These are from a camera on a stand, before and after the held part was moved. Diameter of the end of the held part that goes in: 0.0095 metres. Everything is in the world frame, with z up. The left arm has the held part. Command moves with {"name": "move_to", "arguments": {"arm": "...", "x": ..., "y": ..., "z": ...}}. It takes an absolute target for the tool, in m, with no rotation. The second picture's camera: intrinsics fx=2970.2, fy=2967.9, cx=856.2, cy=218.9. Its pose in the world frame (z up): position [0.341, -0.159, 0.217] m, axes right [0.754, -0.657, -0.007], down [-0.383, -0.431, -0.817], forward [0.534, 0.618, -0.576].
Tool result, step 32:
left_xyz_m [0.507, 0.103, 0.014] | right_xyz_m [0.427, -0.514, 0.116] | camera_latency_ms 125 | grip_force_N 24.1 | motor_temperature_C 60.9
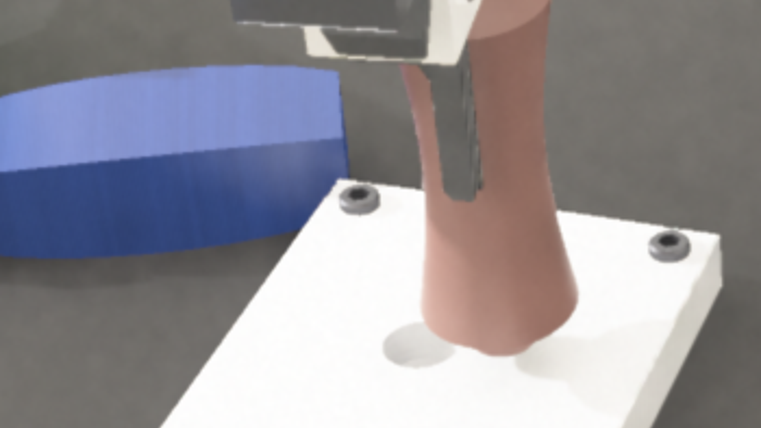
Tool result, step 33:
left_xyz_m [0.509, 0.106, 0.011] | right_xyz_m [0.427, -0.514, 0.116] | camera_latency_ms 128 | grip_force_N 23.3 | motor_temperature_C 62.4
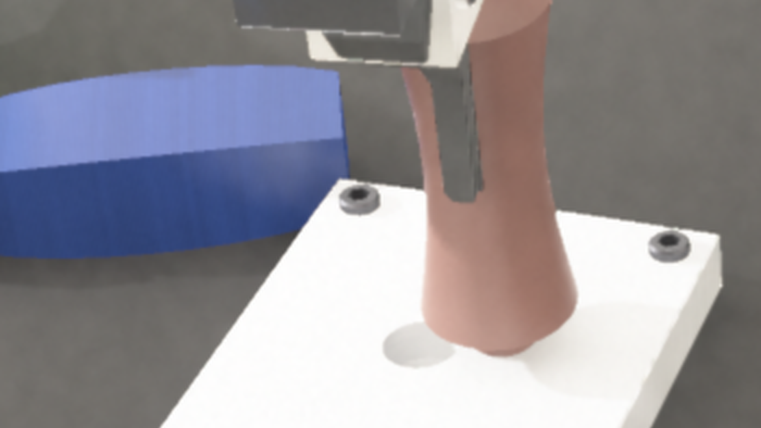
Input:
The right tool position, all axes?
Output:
[0.427, -0.514, 0.116]

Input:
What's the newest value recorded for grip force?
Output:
23.3 N
